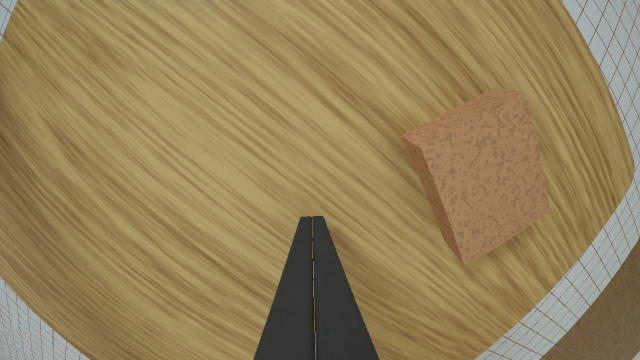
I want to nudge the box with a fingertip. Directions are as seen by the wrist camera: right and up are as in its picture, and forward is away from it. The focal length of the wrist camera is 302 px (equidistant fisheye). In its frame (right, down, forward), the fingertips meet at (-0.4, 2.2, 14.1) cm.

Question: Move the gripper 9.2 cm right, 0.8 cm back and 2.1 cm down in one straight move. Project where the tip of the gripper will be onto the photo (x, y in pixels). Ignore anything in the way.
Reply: (492, 265)

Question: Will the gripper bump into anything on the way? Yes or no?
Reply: Yes

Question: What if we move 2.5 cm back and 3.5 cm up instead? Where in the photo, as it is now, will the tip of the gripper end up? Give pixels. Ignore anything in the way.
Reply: (310, 147)
